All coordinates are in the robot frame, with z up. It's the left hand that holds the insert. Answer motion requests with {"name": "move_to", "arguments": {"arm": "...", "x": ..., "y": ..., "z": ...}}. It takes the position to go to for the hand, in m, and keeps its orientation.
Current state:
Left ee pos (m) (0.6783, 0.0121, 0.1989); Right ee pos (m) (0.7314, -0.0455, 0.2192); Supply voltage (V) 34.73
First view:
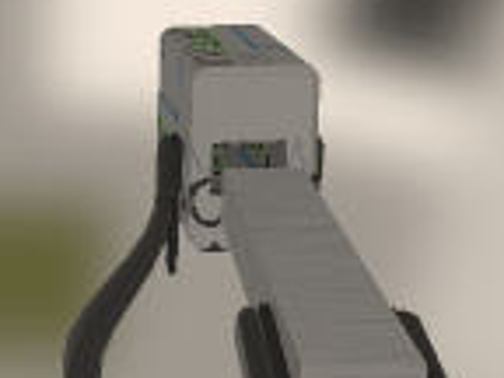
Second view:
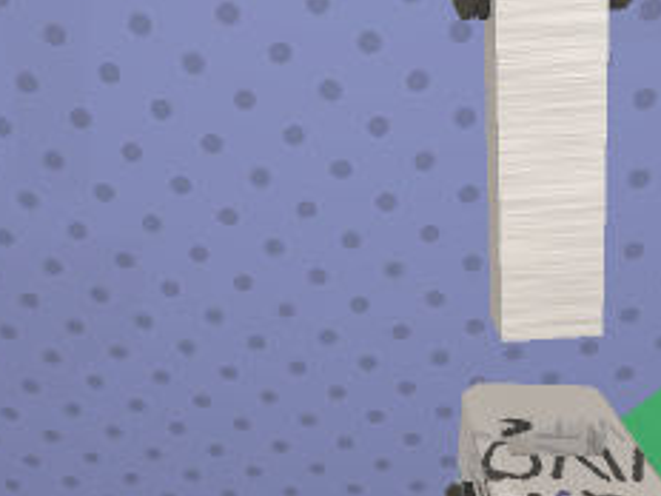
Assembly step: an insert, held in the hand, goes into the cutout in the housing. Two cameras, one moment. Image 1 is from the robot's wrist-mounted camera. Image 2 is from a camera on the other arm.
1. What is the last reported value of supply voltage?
34.73 V
